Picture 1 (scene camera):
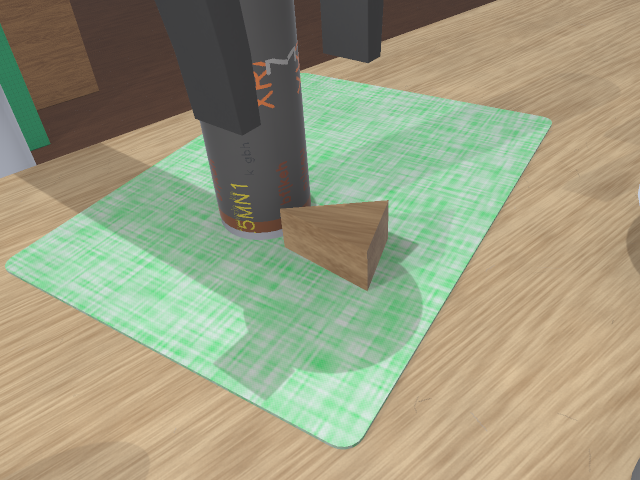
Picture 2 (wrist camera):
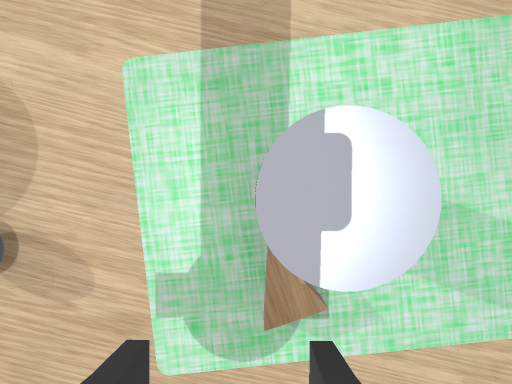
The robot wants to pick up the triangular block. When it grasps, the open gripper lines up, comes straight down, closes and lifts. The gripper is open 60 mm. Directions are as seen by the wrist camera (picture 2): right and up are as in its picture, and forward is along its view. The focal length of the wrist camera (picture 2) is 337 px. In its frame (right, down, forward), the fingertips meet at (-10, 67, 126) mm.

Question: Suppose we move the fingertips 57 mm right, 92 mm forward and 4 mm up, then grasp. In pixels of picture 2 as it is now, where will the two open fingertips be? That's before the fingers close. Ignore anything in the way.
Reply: (282, 289) and (375, 289)

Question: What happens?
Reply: A finger hits the triangular block on the way in.
